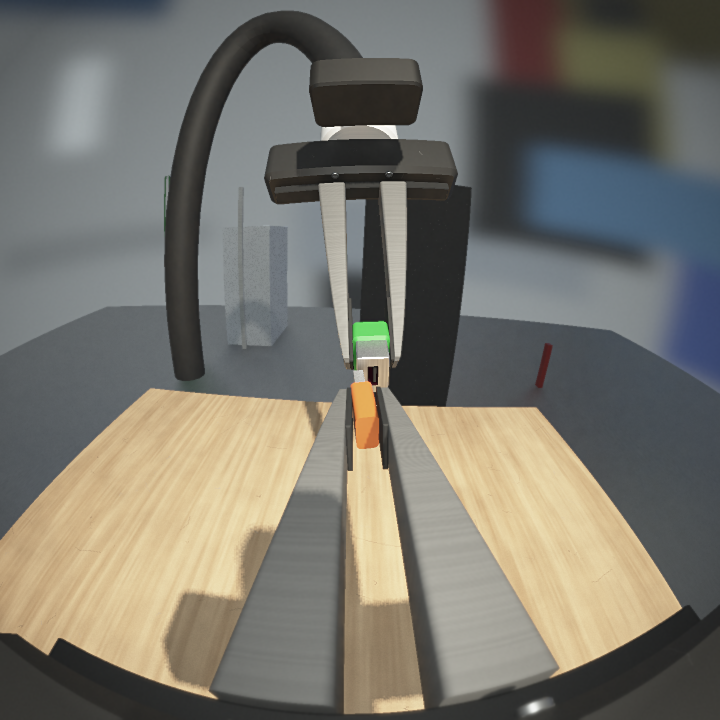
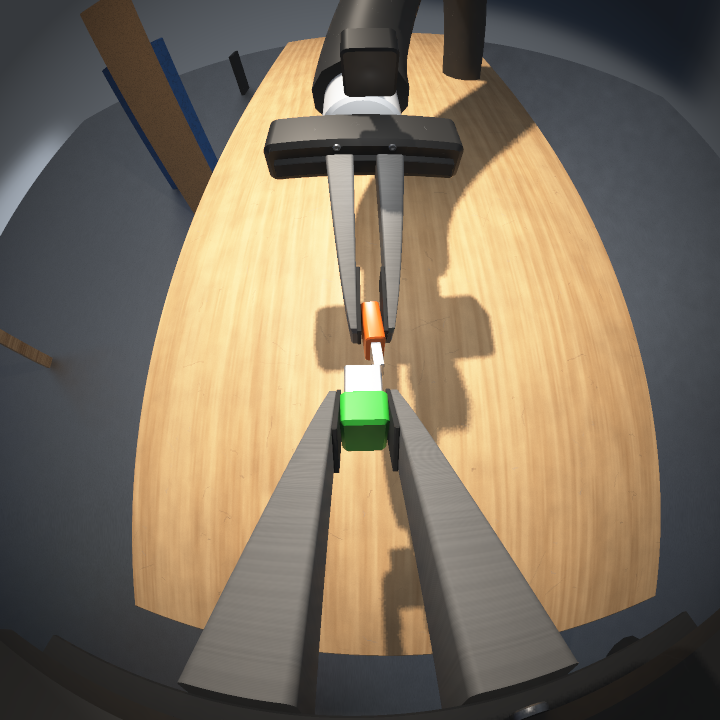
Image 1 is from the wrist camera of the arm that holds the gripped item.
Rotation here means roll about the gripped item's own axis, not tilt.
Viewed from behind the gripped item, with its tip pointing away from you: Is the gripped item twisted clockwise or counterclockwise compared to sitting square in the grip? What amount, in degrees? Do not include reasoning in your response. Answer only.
counterclockwise, 0.3°

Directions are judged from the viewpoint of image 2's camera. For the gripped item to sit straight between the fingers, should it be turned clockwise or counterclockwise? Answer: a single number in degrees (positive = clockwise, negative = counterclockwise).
-0.3
